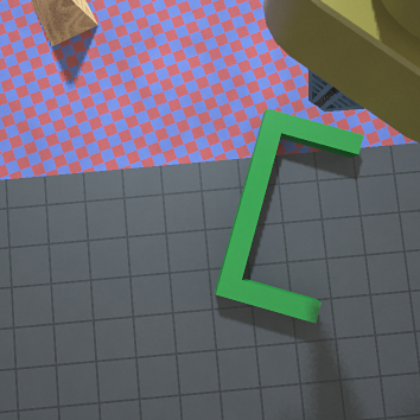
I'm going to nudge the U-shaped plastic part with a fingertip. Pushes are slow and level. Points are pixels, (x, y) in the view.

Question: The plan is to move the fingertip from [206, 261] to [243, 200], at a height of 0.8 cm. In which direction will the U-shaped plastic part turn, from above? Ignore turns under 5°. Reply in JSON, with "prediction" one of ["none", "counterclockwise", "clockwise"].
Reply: {"prediction": "none"}
